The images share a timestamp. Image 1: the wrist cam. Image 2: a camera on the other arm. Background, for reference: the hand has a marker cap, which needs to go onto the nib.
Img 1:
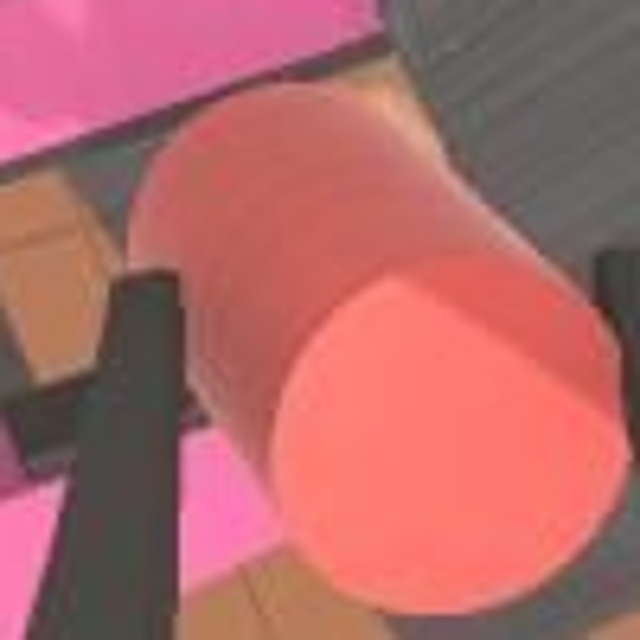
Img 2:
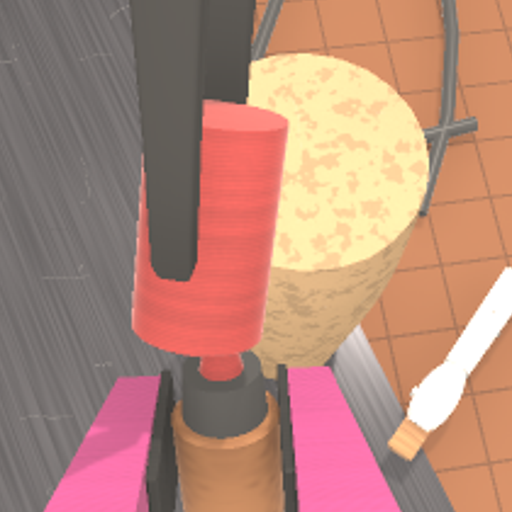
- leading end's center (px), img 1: [283, 234]
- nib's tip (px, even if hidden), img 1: [337, 251]
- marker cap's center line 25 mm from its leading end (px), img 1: [430, 408]
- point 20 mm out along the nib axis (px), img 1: [366, 345]
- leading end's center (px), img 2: [197, 329]
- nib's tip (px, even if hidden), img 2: [218, 337]
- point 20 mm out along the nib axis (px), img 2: [206, 206]
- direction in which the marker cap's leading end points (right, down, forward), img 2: [-0.13, 0.91, 0.39]
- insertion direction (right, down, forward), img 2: [0.03, 0.83, 0.56]
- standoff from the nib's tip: 3 mm
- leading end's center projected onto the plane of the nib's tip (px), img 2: [199, 349]
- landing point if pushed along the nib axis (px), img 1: [279, 221]
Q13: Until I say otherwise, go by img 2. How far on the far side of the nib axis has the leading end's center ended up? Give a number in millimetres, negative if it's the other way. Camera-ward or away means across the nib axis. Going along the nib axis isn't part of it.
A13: -2
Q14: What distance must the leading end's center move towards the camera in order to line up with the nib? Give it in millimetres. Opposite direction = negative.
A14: -2
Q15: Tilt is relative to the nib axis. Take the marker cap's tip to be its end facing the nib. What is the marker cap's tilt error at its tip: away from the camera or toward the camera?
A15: The tip is off by 10° toward the camera.
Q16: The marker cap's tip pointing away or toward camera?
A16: toward
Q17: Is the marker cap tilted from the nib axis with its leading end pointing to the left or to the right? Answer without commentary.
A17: left
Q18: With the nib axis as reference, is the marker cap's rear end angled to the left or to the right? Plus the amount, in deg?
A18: right, 10 deg
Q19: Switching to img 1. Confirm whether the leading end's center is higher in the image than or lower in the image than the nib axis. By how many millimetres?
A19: higher, 2 mm
